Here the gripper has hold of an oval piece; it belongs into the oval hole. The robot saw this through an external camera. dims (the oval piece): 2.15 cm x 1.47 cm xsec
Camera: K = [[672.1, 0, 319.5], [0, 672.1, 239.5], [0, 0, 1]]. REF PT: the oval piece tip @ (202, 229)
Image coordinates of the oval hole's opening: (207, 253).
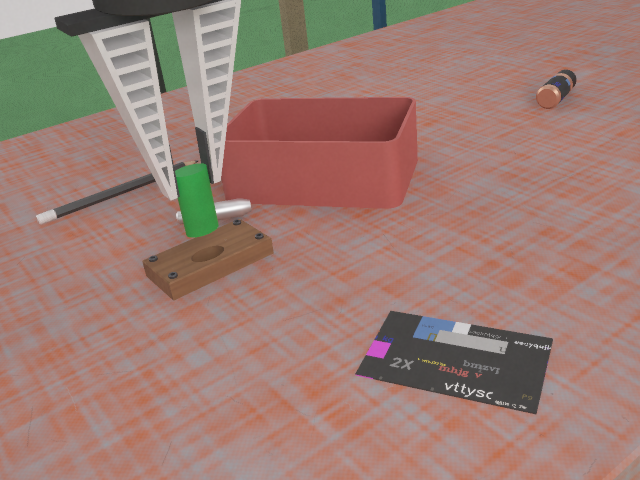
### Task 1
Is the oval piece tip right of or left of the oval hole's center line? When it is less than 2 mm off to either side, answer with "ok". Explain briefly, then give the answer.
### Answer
Tip at (202, 229), oval hole at (207, 253)
Gap along the axis ≈ 18.3 mm
Pushed straight in, it lands at (208, 255)
Its miss has a component of 0.1 px right
Scale that way ≈ 1.61 px/mm
Offset = 0.1 / 1.61 = 0.1 mm
So: ok
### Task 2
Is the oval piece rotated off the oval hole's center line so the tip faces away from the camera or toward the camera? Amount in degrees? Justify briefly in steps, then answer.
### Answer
If it were straight, the oval piece would be seen about 63° from end-on
It's seen about 63° from end-on
Its tail end leans 63 - 63 = 0°
So: 0°
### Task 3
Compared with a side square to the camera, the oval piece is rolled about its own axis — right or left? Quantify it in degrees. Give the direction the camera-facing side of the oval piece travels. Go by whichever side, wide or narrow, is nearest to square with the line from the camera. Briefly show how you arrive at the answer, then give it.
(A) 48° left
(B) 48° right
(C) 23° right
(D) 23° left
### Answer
Across its tip, its midline runs from (187, 236) to (217, 223)
Square to the camera, that would run from (185, 233) to (219, 226)
So it's rolled about 23° right
So: C
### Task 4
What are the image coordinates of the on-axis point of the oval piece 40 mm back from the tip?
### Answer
(189, 170)
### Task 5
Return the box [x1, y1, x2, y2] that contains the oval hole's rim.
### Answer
[191, 245, 224, 262]
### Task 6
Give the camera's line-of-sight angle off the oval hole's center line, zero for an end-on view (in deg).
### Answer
60°
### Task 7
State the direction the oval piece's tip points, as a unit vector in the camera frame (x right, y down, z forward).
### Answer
[0.10, 0.86, 0.50]
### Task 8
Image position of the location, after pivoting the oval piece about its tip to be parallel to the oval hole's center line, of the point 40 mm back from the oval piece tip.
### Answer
(189, 170)
